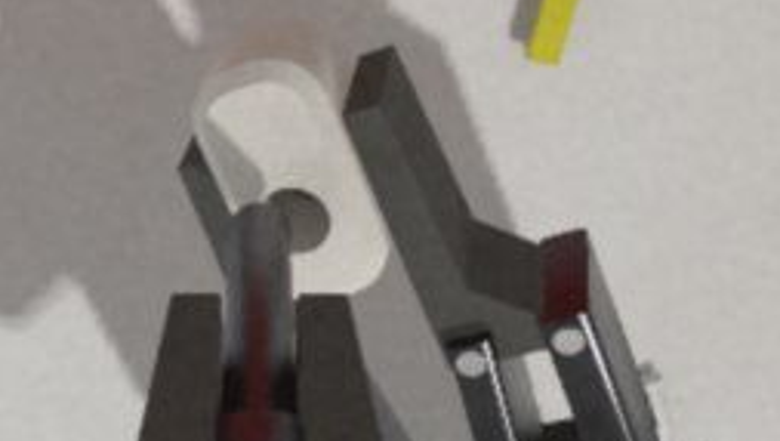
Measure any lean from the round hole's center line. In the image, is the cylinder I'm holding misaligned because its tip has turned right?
No
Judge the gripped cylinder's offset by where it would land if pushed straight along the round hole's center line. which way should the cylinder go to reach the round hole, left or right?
right
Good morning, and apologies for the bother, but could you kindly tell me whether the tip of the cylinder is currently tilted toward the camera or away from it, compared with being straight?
Away
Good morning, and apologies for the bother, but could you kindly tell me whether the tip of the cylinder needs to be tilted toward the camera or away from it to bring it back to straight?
Toward
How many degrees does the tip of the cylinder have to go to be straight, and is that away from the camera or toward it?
5.5°, toward the camera
